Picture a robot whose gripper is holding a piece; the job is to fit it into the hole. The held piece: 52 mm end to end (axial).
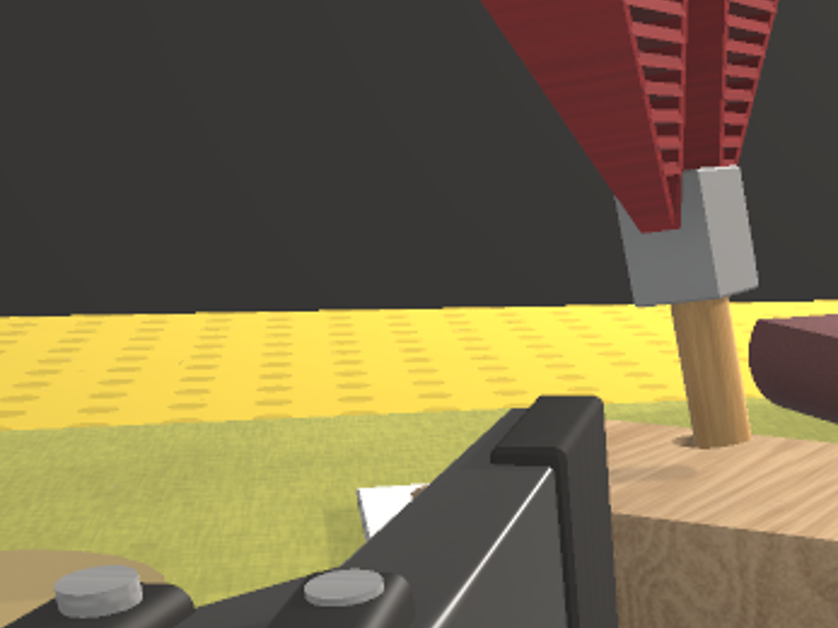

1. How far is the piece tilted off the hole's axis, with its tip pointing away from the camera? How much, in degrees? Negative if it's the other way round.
-3

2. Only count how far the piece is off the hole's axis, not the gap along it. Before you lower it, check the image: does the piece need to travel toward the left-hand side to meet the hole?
Yes

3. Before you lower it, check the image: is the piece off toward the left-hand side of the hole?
No

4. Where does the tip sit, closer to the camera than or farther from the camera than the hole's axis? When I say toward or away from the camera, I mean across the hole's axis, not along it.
Closer

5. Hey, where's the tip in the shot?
(723, 442)

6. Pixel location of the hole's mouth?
(699, 441)

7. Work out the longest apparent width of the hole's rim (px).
58

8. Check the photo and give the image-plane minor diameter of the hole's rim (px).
13

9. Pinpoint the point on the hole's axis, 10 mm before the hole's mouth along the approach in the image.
(698, 395)

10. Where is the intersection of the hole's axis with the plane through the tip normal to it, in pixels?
(698, 416)

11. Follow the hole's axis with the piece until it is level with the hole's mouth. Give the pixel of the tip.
(723, 469)

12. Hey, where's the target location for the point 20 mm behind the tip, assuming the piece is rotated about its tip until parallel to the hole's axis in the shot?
(722, 341)
